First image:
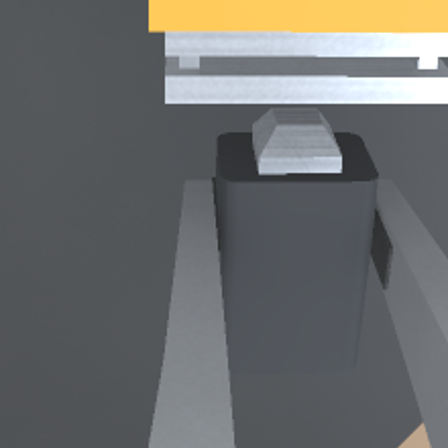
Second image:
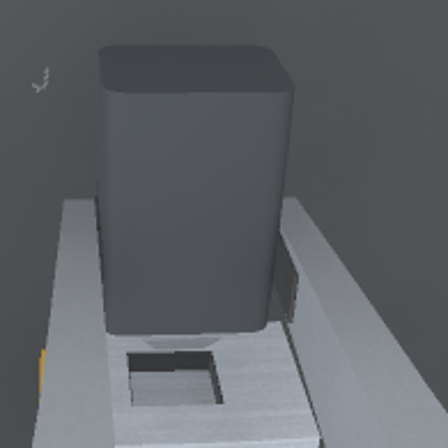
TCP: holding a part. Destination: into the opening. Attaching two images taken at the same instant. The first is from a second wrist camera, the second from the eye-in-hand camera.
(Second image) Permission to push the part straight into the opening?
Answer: Yes. It's lined up and straight, so push it straight in.
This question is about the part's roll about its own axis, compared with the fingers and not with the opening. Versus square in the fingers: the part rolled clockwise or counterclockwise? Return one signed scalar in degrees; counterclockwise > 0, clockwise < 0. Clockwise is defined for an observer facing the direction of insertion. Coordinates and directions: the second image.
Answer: 0
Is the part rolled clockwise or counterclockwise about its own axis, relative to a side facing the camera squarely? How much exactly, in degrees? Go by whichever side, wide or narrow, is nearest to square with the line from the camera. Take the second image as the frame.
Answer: 8 degrees counterclockwise
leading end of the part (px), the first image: (297, 116)
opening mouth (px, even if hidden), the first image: (300, 65)
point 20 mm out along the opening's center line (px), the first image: (293, 174)
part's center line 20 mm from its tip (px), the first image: (290, 220)
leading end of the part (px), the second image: (177, 335)
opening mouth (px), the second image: (173, 377)
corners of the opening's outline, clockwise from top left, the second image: (128, 353), (210, 351), (222, 403), (133, 405)
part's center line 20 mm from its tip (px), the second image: (184, 231)
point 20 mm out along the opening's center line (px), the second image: (181, 279)
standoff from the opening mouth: 9 mm
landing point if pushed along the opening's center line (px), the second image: (173, 378)
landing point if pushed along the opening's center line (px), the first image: (300, 65)
